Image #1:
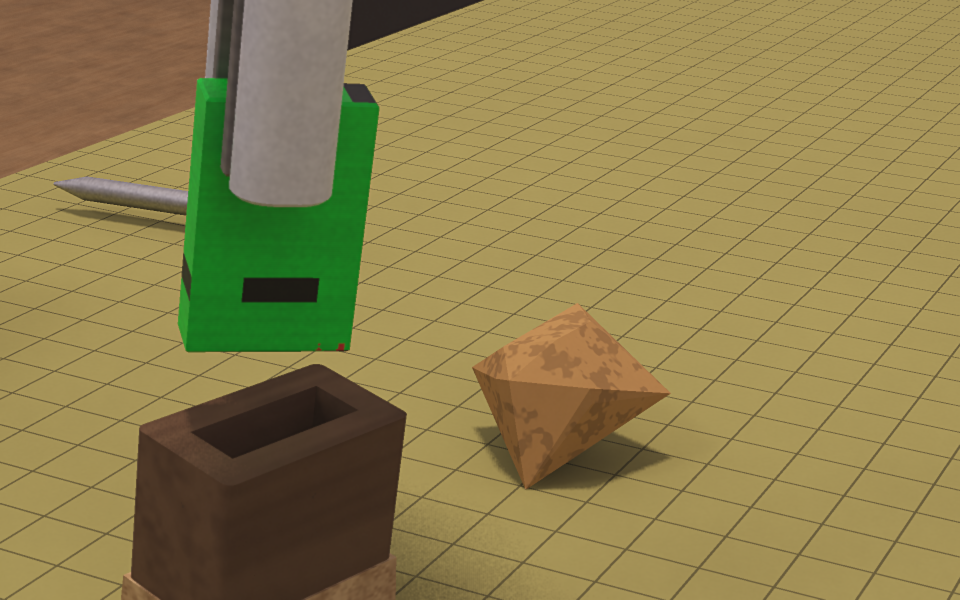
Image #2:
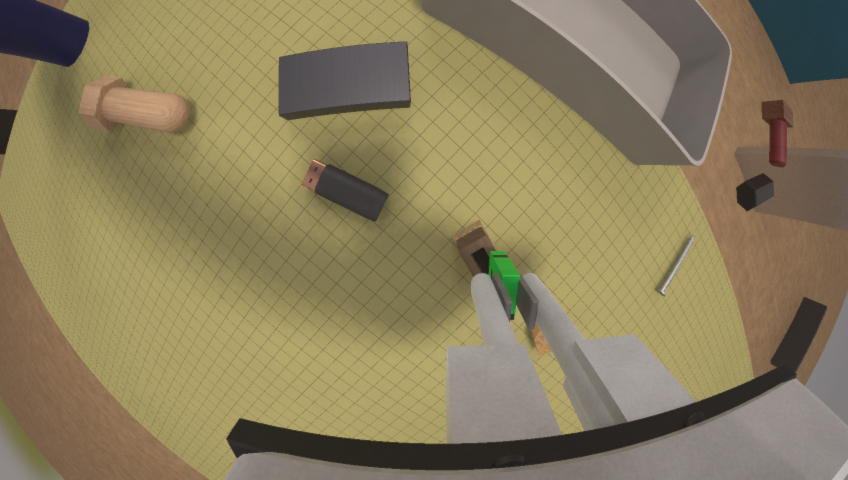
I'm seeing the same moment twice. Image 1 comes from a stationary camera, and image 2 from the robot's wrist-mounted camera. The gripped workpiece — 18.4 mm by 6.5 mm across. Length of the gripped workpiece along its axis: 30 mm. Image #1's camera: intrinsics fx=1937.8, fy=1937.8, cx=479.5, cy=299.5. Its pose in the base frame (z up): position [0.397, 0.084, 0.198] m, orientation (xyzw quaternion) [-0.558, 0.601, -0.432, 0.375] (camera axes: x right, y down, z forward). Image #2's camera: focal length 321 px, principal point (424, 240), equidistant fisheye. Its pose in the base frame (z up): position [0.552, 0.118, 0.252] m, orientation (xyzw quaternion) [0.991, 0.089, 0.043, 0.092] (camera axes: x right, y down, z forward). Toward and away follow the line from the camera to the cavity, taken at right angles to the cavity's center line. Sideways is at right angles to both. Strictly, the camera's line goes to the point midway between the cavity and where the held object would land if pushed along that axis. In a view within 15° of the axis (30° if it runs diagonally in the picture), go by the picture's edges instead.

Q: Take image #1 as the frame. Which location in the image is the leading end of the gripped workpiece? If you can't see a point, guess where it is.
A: (263, 339)
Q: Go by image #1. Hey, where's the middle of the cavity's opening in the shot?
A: (276, 420)
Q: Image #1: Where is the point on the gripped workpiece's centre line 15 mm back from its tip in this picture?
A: (275, 217)
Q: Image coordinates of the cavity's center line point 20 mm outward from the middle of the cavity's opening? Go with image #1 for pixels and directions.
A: (290, 260)
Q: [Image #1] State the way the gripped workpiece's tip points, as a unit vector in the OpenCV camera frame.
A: [-0.14, 0.89, 0.43]
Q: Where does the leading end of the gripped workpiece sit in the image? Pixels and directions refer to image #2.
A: (495, 270)
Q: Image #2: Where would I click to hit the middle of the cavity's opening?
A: (486, 267)
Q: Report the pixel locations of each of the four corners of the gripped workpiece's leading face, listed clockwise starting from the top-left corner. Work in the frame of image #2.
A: (490, 250), (504, 250), (501, 288), (487, 288)
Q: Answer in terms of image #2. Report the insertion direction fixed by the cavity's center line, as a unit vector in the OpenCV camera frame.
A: [0.04, -0.25, 0.97]
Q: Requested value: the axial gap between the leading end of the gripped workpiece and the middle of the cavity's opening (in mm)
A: 8.8 mm
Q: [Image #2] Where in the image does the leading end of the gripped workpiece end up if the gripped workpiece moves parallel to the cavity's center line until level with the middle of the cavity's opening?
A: (492, 263)
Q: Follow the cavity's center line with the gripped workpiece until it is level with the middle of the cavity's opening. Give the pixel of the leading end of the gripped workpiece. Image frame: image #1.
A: (257, 408)
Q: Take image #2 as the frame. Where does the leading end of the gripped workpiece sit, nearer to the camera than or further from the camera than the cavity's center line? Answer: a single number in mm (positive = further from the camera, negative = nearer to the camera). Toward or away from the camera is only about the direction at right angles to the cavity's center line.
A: -0.1
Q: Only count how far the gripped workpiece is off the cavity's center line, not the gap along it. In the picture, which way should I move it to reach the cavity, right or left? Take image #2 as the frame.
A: left
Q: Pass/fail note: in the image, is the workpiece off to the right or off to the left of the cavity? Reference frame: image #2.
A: Off to the right
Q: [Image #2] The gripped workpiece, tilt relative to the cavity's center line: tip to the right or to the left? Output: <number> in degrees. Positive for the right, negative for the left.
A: 1
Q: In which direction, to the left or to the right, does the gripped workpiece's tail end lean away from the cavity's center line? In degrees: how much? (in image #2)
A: left, 1 deg
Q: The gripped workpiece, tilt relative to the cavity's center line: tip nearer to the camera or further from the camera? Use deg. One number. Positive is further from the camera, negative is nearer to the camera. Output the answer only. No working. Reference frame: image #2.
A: 0
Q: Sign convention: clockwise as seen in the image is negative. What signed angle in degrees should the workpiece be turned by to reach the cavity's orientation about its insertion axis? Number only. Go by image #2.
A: 32
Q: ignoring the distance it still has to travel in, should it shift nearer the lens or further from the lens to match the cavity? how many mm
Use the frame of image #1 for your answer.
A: nearer the lens, 2.5 mm
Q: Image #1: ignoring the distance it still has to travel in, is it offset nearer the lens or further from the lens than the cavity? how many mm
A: further from the lens, 2.5 mm
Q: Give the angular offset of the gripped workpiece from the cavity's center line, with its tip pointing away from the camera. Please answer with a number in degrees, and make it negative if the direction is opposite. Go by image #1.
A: 0
